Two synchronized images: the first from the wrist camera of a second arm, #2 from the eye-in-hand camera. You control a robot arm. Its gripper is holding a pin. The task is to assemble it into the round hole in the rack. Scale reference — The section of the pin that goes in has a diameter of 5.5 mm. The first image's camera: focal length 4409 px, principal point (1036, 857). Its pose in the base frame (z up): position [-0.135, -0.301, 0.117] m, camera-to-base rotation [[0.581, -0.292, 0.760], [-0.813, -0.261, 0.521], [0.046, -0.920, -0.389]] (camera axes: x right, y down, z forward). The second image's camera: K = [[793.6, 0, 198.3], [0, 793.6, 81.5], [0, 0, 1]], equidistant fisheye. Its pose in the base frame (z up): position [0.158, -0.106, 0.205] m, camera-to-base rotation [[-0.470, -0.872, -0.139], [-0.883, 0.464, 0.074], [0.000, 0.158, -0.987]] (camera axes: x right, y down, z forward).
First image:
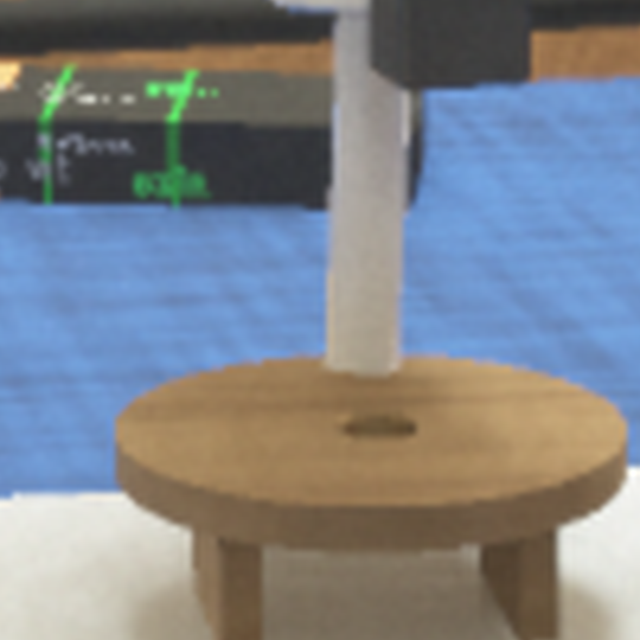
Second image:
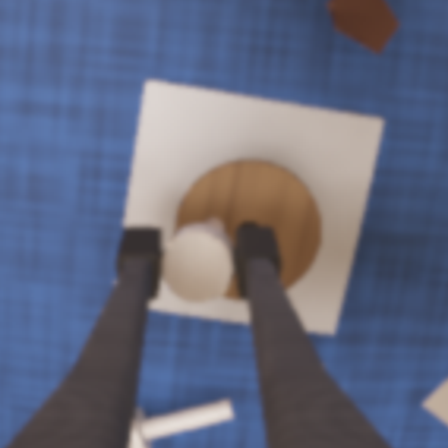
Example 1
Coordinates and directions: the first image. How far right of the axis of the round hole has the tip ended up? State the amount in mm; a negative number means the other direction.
-1.2

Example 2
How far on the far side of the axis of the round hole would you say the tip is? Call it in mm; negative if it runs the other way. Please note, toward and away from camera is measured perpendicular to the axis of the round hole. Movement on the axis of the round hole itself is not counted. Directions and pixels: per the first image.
8.9

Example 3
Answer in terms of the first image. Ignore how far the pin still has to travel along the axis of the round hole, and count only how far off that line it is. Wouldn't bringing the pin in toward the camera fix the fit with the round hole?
Yes

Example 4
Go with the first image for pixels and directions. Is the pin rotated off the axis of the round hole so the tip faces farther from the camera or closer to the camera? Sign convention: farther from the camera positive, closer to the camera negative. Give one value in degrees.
-8.5

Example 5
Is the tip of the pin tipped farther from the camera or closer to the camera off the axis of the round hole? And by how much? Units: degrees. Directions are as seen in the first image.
closer, 8.5 degrees
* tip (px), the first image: (361, 367)
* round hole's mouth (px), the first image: (378, 425)
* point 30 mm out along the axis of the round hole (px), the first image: (373, 18)
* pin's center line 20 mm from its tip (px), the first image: (372, 98)
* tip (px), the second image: (213, 228)
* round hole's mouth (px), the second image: (248, 232)
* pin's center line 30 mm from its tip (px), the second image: (198, 263)
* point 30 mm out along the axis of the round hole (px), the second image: (257, 280)
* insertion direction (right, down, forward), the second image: [0.00, -0.16, 0.99]
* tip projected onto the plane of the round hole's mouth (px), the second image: (213, 226)
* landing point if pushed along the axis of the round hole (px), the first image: (361, 389)

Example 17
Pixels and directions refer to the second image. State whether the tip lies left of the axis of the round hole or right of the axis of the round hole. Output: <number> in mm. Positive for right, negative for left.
-8.6

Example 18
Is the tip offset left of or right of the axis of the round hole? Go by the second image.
left
